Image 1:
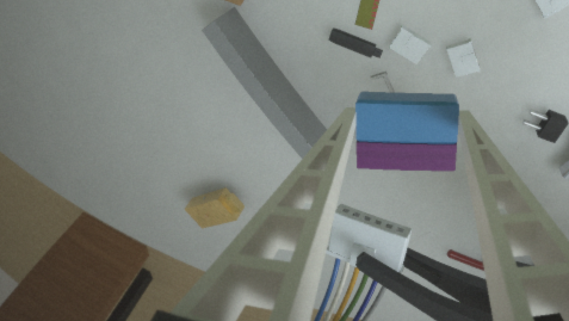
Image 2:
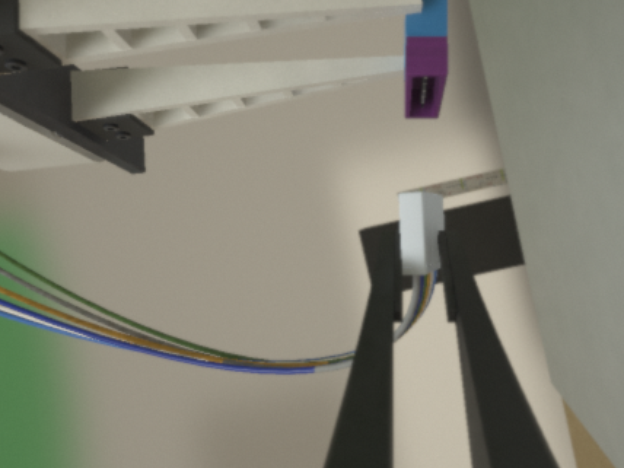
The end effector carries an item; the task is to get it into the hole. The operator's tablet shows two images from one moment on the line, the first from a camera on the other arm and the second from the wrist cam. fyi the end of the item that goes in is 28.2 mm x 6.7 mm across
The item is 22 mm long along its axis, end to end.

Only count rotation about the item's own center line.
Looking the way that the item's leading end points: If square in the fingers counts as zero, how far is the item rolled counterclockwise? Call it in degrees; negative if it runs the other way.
16
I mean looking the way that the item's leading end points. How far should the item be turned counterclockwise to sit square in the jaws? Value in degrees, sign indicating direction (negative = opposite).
-16
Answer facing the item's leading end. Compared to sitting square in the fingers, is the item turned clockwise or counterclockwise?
clockwise
